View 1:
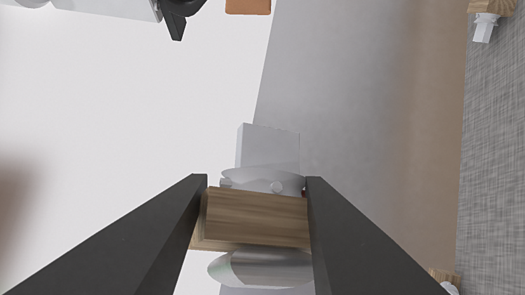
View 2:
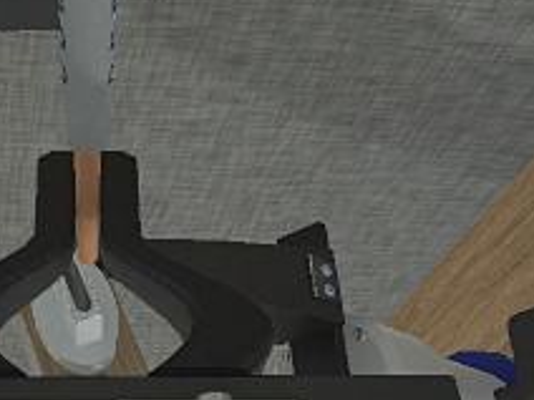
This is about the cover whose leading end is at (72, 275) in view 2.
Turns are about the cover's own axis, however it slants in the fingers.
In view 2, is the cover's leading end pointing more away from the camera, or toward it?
Toward
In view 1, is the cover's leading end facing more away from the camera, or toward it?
Away
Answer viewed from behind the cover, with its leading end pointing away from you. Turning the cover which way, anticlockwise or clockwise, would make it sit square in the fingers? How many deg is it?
Anticlockwise, 21°
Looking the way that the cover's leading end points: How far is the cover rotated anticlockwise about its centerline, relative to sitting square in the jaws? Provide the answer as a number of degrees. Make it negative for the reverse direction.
-21
